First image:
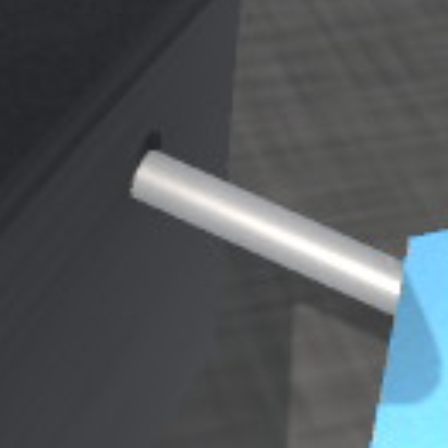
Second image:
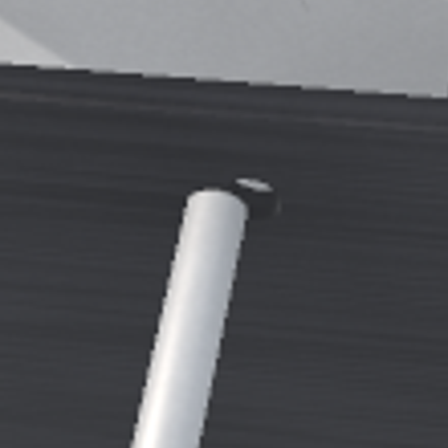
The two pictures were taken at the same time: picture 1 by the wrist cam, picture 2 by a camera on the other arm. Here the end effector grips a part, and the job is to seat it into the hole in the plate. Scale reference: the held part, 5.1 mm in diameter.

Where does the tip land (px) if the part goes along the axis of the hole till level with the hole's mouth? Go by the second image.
(219, 198)
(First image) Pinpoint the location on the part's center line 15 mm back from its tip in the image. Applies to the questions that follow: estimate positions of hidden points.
(278, 234)
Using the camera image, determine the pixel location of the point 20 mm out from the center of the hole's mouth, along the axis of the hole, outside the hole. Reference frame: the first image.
(333, 217)
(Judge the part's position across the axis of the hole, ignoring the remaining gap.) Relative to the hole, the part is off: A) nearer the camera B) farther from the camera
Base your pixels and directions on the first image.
A
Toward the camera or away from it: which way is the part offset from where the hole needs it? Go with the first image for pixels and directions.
Toward
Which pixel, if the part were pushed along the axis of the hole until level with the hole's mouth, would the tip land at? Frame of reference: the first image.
(136, 170)
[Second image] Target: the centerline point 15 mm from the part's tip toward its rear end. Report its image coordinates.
(183, 362)
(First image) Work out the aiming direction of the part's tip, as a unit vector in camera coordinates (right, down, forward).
[-0.91, -0.41, 0.02]
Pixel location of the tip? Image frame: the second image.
(217, 204)
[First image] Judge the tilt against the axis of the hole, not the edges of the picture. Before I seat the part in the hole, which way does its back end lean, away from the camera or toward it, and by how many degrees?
Away from the camera, by 5 degrees.
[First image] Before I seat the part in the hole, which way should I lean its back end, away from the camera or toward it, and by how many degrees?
Toward the camera, by 5 degrees.
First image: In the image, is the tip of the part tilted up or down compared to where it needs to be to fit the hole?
up
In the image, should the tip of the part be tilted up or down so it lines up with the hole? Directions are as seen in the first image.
down
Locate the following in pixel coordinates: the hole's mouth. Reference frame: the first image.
(148, 155)
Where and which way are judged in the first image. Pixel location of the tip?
(141, 172)
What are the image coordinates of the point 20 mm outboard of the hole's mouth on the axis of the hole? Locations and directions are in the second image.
(203, 398)
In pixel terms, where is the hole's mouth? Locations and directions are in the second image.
(250, 200)
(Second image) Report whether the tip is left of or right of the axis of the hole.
Left
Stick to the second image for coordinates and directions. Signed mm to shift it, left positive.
-2.6 mm
